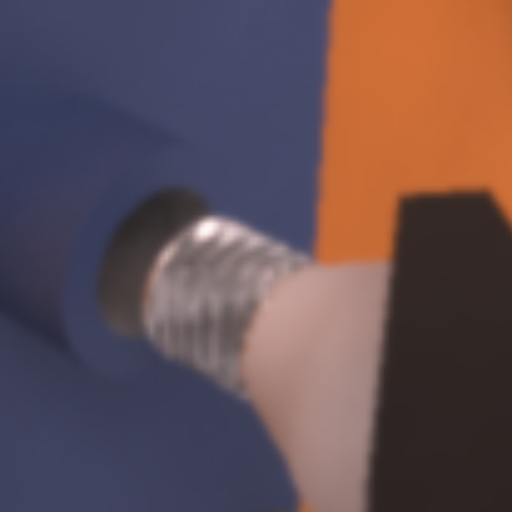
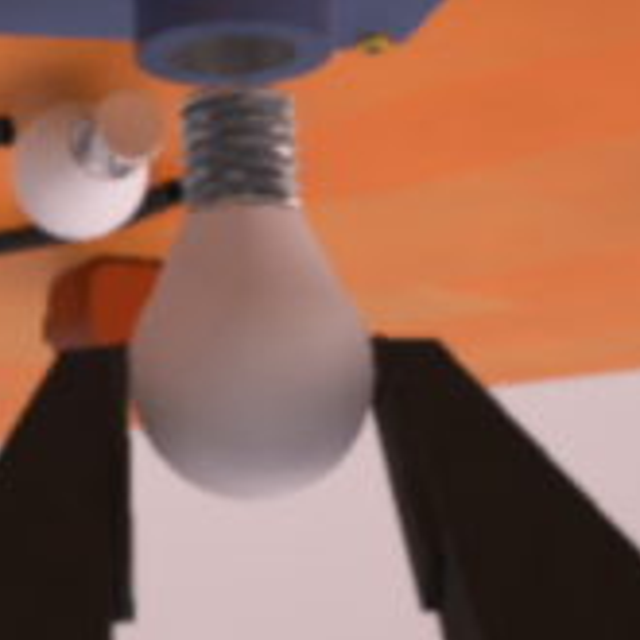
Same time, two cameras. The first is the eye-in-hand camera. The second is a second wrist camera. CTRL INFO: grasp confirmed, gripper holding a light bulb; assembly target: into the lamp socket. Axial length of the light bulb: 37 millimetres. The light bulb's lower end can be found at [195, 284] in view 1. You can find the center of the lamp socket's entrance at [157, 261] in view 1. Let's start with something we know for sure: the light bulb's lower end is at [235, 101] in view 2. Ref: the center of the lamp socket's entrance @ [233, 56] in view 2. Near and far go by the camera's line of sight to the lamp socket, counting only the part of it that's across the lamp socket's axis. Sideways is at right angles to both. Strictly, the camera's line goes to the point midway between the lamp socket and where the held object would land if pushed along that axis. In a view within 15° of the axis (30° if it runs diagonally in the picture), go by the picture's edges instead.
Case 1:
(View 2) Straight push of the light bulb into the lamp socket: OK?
Yes. It's lined up and straight, so guide it straight in.
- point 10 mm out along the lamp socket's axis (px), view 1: [241, 306]
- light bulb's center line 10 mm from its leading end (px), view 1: [282, 330]
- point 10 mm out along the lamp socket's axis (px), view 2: [237, 152]
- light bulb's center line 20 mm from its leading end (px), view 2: [246, 305]
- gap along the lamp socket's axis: 5 mm
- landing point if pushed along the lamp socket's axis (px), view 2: [233, 55]
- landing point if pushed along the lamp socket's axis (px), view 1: [155, 263]
